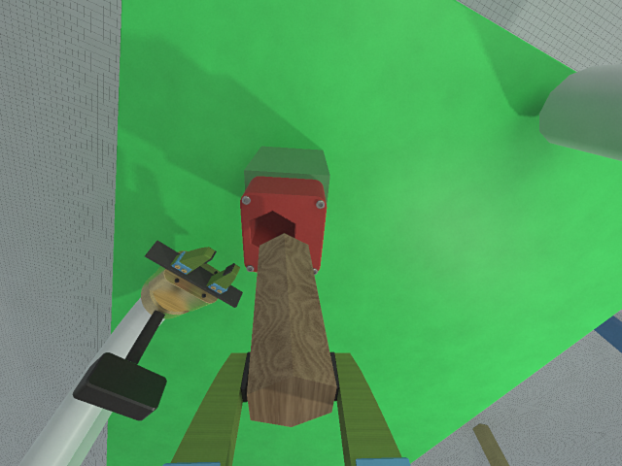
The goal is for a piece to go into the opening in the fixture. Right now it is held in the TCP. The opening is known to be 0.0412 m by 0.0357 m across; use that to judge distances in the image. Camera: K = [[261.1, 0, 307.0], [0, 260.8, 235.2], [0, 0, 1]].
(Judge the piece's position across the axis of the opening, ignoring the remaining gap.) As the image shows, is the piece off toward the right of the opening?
Yes
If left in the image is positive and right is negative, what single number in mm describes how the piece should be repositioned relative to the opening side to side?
+11.5 mm
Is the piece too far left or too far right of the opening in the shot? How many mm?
Right, 11.5 mm
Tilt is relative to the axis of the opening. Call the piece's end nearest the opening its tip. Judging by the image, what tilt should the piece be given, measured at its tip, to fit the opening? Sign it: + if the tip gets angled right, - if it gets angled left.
6°
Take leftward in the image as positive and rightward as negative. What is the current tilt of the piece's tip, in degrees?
6°
